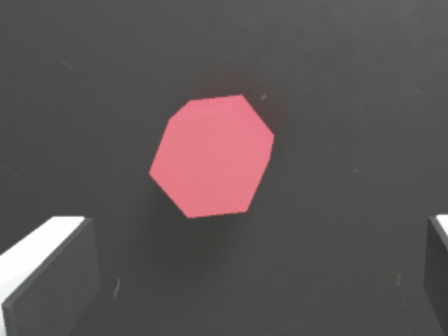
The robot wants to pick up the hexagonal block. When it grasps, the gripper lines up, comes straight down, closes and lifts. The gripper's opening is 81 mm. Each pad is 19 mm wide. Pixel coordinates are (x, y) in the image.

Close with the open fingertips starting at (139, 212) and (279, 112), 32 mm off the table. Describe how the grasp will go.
It's held firmly, and lifts cleanly.
